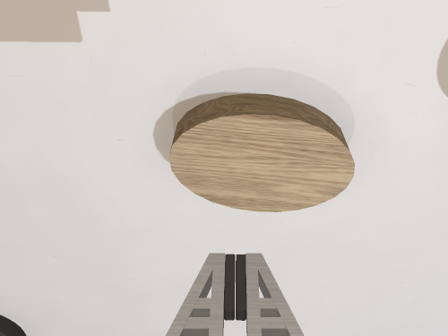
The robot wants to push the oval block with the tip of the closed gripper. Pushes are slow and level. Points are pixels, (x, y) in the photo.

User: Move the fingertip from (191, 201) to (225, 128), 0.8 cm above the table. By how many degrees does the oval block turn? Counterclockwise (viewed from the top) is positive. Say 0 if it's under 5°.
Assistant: -31
